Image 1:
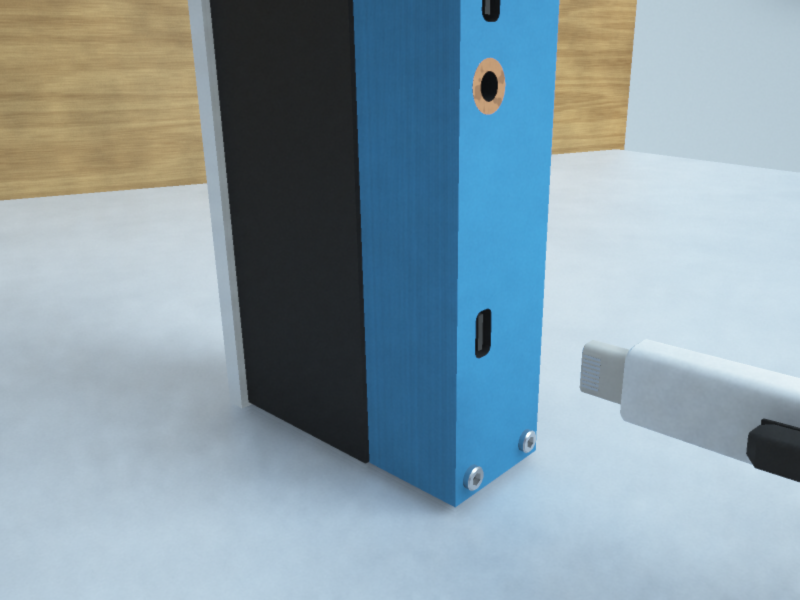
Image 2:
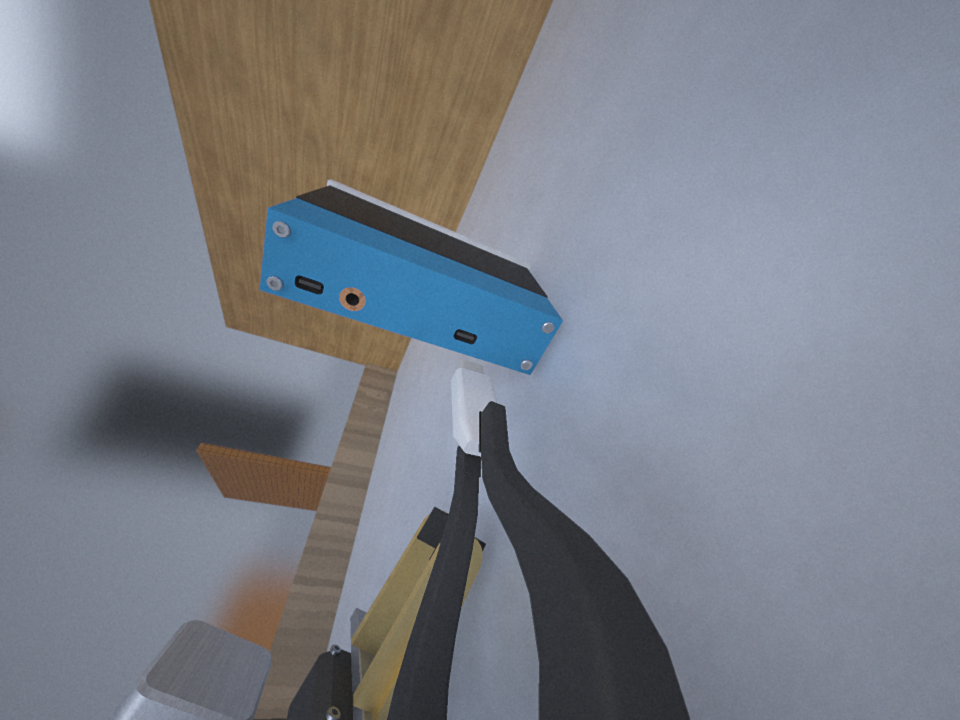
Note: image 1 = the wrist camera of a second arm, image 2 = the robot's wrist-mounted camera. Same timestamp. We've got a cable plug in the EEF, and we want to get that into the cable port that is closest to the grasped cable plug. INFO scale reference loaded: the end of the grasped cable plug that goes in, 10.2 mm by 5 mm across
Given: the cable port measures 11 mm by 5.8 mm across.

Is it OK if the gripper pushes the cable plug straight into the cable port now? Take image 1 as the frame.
Yes. It's lined up and straight, so guide it straight in.
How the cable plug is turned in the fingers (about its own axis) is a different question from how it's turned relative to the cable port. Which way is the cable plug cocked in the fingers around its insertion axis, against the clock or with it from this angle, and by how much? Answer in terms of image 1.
Against the clock, 3.4°
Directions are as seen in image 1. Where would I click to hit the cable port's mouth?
(483, 333)
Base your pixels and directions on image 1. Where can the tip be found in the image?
(586, 365)
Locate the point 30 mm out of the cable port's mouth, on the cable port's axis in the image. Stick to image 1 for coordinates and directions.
(611, 371)
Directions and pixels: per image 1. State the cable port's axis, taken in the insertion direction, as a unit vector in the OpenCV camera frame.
[-0.73, -0.21, 0.66]
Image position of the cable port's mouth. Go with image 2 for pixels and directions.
(465, 336)
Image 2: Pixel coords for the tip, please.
(469, 366)
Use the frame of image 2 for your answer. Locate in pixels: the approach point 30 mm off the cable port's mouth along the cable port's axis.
(470, 373)
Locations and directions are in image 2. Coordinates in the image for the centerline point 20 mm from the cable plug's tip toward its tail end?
(473, 397)
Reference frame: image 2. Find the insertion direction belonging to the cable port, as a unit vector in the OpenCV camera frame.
[-0.10, -0.53, 0.84]
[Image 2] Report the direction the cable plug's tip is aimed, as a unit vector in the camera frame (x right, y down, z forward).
[-0.10, -0.53, 0.84]
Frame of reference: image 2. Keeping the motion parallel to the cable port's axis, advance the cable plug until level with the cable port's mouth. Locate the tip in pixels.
(465, 337)
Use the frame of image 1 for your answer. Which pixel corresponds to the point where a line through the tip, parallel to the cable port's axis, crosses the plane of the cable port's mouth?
(483, 334)
